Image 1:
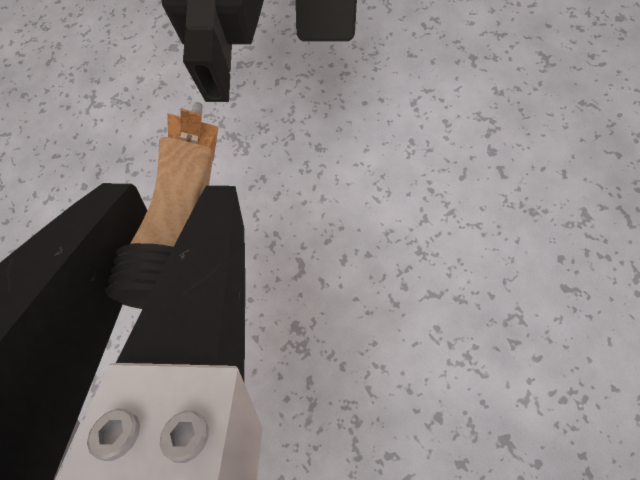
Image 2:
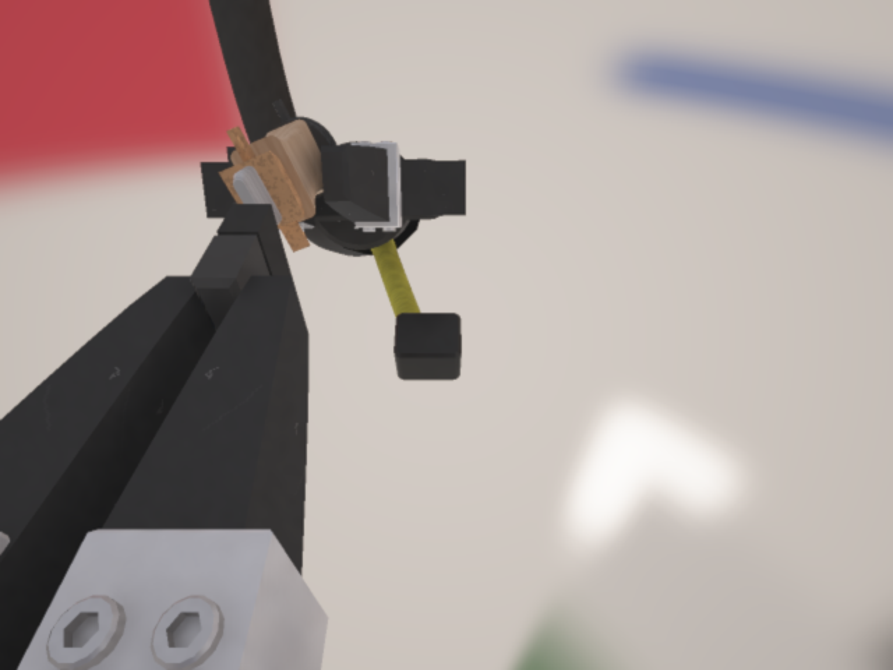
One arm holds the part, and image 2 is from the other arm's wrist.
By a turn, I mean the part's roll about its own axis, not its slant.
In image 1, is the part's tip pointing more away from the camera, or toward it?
away
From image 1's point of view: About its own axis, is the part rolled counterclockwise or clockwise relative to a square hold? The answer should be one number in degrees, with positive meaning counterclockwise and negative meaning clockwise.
-20
